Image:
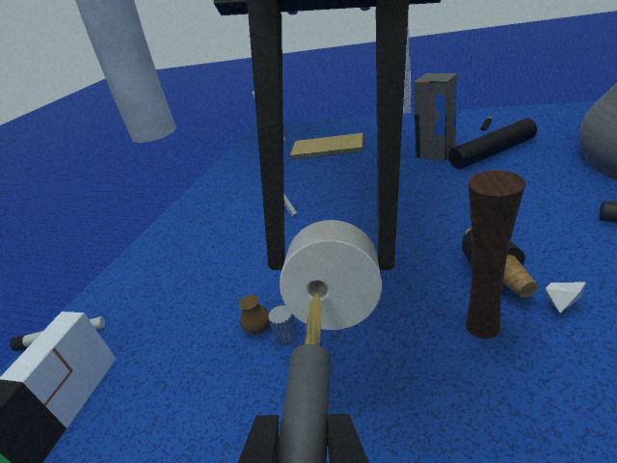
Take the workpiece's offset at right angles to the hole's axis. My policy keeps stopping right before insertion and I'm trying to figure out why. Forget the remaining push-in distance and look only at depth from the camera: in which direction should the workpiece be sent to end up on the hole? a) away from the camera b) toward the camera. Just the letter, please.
a
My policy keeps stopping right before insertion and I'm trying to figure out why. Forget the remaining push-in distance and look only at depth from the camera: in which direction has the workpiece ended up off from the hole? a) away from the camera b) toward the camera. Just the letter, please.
b
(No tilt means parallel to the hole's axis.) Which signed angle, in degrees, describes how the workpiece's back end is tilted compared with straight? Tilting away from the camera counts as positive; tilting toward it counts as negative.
+9°
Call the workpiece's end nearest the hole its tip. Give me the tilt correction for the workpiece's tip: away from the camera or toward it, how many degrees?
Away from the camera, 9°
